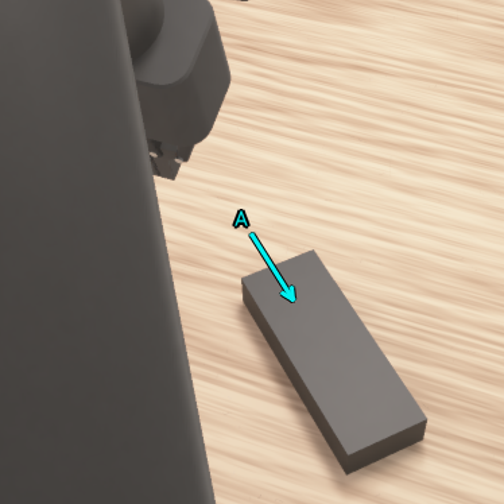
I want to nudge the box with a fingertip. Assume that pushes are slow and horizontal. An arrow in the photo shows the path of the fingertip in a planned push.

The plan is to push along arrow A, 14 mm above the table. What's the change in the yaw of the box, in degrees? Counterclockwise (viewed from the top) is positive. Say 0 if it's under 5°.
0

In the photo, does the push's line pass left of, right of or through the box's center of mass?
Through it

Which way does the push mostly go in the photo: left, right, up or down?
down
